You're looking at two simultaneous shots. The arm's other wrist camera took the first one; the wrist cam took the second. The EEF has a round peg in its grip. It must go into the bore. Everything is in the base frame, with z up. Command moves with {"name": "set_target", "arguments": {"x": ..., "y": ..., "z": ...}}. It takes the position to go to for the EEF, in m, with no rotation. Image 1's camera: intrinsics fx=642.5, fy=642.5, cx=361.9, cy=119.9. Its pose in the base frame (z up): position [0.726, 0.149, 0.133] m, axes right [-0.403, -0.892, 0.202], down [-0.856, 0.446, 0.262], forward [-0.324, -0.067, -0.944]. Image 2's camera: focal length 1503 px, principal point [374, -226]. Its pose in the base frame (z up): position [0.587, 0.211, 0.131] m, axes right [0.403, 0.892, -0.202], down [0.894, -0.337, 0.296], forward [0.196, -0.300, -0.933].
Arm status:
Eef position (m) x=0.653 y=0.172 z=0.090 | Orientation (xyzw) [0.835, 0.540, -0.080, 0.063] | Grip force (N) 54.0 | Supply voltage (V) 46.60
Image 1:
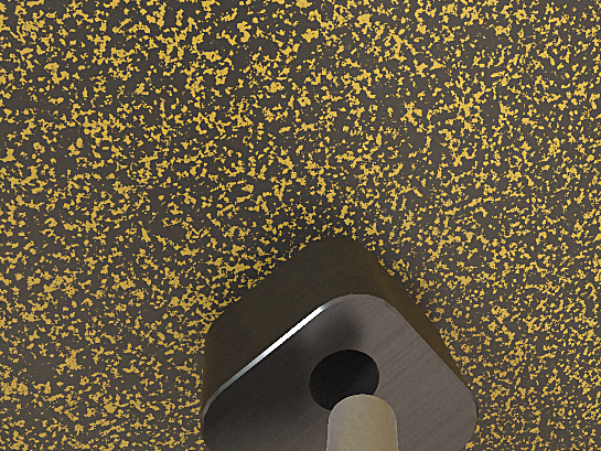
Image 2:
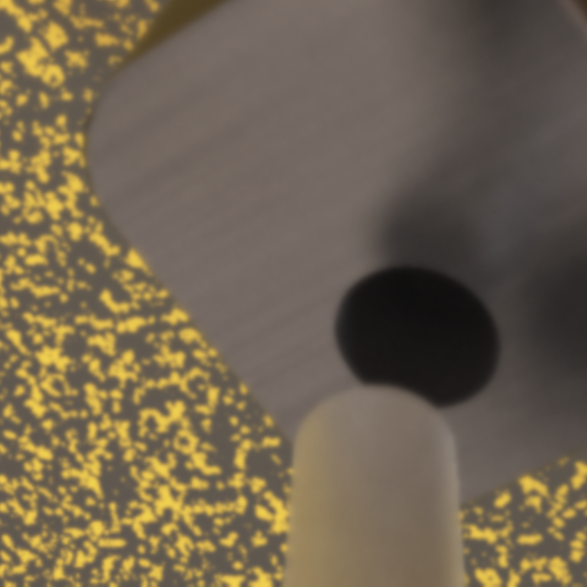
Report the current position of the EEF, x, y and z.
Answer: x=0.653 y=0.172 z=0.090
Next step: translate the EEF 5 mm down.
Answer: {"name": "set_target", "arguments": {"x": 0.653, "y": 0.172, "z": 0.085}}
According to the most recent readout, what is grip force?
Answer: 54.0 N
